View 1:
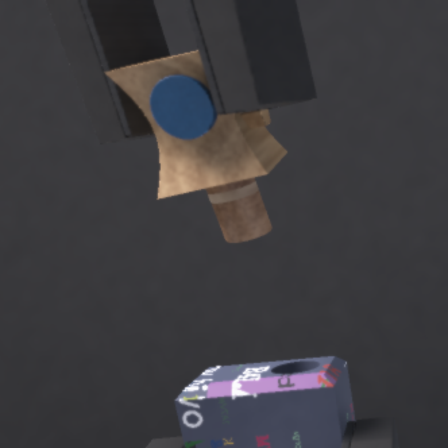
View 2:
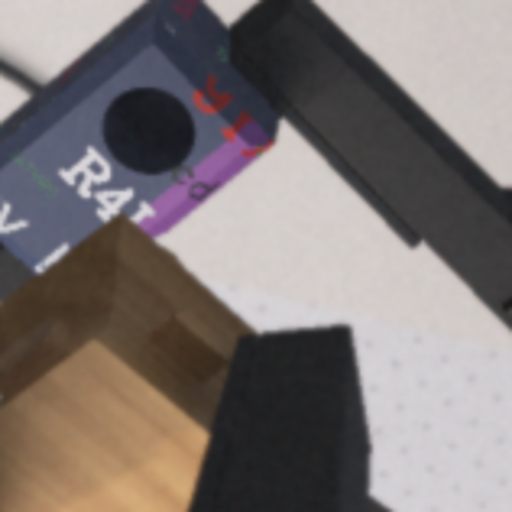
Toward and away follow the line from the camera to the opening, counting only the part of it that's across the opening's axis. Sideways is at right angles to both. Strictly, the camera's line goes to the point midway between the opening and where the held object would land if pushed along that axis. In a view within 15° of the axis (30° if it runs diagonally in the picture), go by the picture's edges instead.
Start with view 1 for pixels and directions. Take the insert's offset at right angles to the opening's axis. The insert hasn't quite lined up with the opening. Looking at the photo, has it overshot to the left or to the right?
It has overshot to the left.
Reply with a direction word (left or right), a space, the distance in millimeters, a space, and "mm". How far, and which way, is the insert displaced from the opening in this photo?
left 5 mm
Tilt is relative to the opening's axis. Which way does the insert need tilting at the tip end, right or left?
Left
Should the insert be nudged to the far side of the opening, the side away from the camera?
Yes
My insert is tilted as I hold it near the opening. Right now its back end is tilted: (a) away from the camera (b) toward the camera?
b
